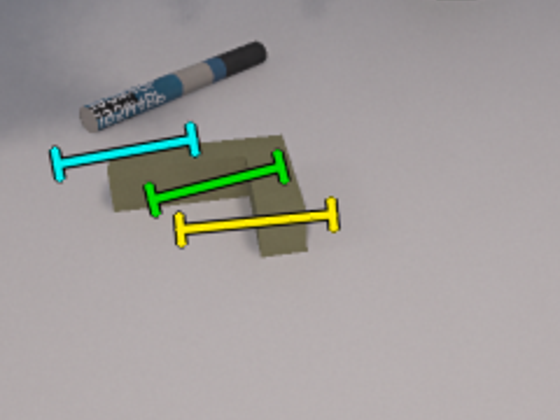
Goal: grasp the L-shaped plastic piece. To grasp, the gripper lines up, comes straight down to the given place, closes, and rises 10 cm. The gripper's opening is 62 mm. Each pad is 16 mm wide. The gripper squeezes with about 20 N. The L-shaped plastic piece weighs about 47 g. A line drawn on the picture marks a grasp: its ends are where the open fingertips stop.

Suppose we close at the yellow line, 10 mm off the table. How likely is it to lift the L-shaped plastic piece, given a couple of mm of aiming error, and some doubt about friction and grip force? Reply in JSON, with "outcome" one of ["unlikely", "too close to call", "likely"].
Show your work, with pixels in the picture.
Open fingertips: (180, 229) and (332, 214)
Way in: clear.
The fingers overlap it by 11 mm from their tips.
Width at the pads: 19 mm
Once gripped, the pads press on it head-on.
Weight: about 47 g
Center of mass: (229, 183), 41 mm horizontally from the middle of where it's gripped
The pads can hold that.
Answer: {"outcome": "likely"}
